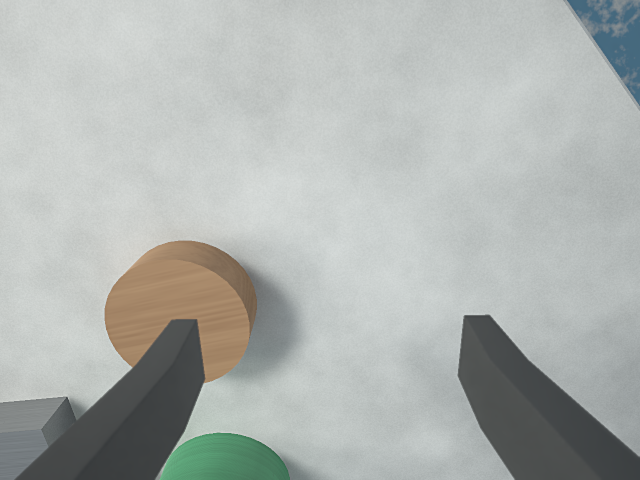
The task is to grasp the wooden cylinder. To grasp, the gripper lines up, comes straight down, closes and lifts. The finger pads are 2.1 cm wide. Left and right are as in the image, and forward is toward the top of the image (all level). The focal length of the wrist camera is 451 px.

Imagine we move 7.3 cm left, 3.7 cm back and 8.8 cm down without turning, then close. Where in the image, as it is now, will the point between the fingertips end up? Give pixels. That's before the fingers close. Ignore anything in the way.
(184, 309)

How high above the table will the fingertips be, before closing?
0.8 cm

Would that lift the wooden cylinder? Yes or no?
Yes
